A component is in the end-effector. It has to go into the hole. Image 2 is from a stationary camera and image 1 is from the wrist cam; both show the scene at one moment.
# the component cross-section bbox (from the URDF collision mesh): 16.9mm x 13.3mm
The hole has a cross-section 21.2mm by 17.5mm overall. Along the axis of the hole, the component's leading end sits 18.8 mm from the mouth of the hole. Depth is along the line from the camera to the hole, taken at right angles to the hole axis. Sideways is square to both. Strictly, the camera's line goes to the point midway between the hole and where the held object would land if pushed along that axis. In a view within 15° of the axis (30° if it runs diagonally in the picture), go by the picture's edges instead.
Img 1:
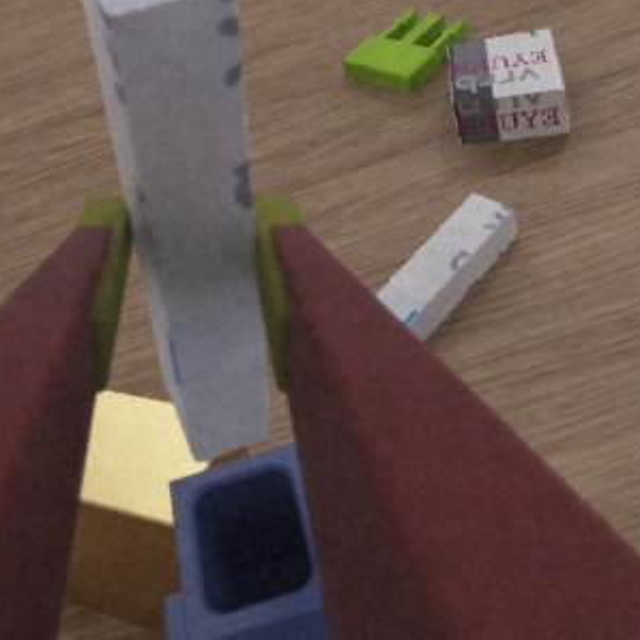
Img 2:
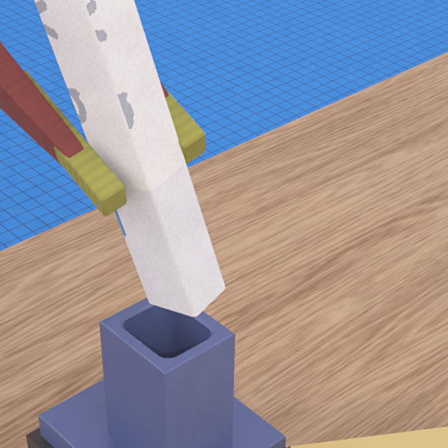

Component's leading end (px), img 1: (215, 403)
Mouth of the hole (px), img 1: (248, 534)
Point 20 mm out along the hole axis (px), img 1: (212, 460)
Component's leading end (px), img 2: (187, 294)
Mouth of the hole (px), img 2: (166, 327)
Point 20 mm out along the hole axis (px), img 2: (165, 268)
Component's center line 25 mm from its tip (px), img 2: (159, 215)
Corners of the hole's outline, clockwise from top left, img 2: (118, 321), (167, 296), (216, 332), (166, 359)
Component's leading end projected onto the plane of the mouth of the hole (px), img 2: (187, 349)
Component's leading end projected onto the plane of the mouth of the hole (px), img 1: (247, 471)

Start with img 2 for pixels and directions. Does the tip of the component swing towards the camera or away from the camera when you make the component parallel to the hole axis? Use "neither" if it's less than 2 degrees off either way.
neither

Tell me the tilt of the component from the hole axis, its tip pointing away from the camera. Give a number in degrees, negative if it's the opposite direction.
-1.4

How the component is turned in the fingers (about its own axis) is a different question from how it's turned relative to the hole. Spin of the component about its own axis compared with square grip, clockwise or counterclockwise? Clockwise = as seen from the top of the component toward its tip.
Counterclockwise

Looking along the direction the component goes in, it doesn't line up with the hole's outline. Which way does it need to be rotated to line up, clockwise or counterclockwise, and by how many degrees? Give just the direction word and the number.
clockwise 10.2

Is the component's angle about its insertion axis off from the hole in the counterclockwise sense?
Yes.

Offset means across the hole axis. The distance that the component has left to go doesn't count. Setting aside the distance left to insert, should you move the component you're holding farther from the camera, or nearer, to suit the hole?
Farther

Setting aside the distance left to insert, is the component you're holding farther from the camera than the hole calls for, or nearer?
Nearer

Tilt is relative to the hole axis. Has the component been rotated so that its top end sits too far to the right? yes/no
no

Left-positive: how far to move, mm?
6 mm

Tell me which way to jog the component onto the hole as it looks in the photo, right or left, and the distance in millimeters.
Left, 6 millimeters

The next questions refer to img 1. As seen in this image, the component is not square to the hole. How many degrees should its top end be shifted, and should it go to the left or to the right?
8.1 degrees, to the left

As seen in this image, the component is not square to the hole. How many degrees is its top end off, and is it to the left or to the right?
8.1 degrees, to the right
